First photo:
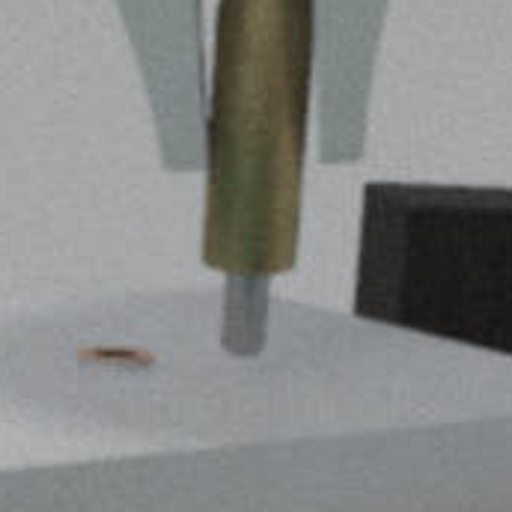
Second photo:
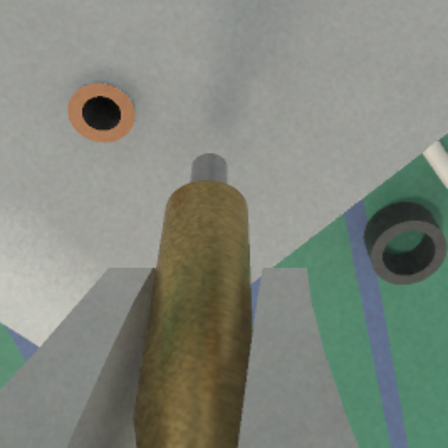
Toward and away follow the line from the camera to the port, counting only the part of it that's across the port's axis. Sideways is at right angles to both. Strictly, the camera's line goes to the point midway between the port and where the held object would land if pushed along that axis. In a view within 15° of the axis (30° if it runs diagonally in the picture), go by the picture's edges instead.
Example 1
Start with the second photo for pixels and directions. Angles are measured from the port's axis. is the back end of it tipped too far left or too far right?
right
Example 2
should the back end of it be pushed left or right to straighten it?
left
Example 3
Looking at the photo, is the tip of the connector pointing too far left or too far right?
It's pointing too far left.
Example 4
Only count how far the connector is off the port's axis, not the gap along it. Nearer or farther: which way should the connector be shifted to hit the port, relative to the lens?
Nearer
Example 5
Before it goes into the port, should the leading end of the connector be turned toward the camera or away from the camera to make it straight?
away
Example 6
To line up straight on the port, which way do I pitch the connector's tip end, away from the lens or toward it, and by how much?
Away from the lens, 7°
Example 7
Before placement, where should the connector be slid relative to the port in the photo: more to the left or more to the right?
It should be slid more to the left.
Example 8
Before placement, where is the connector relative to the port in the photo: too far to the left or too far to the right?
It's too far to the right.
